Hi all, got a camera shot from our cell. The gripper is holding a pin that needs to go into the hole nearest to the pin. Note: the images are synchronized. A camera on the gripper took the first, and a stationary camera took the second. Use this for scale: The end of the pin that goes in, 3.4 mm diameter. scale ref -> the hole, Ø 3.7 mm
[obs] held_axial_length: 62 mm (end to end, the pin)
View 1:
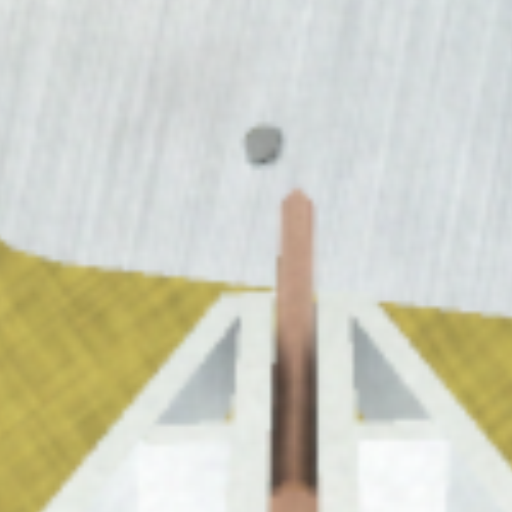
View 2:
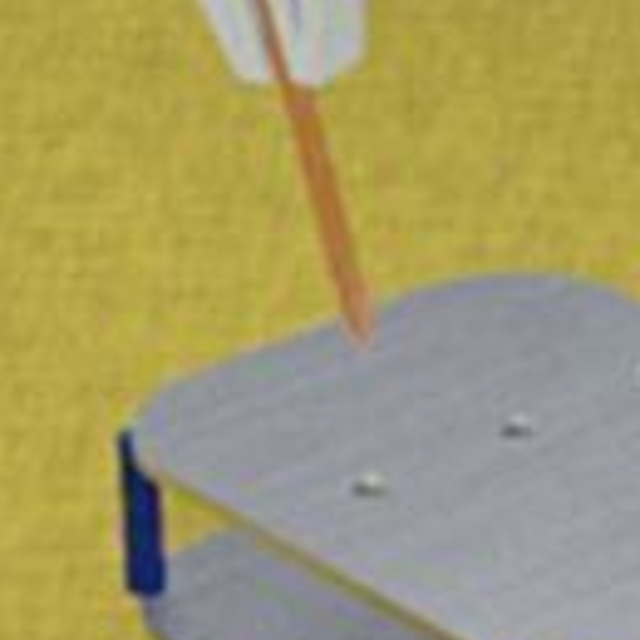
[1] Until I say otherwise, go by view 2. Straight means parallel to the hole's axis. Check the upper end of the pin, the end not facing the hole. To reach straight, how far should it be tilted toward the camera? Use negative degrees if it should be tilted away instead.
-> 4°

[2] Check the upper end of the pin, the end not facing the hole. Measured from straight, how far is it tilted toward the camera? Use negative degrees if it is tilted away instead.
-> -4°

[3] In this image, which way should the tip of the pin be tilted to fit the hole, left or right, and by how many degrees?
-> Left, 12 degrees

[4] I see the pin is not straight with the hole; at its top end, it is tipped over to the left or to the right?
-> It is tipped to the left.
